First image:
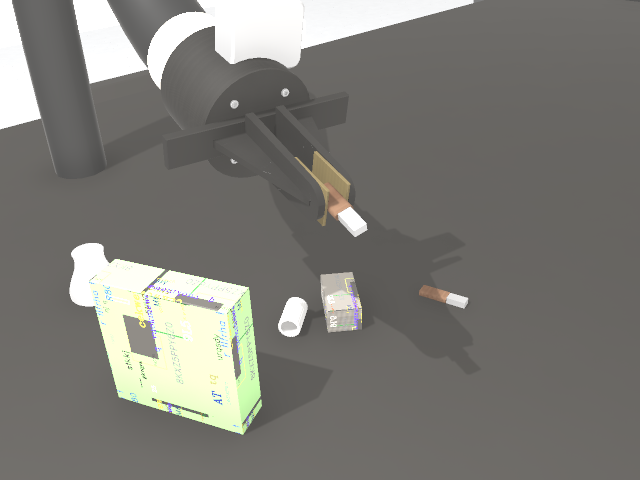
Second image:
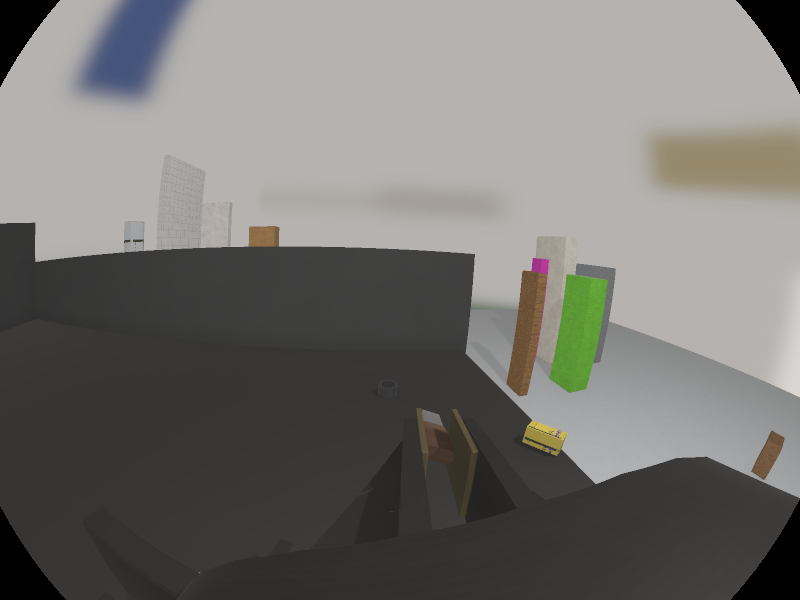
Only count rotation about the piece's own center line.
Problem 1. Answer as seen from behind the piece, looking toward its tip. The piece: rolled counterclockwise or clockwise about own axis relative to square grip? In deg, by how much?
16 degrees clockwise
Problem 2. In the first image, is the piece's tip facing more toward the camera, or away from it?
toward
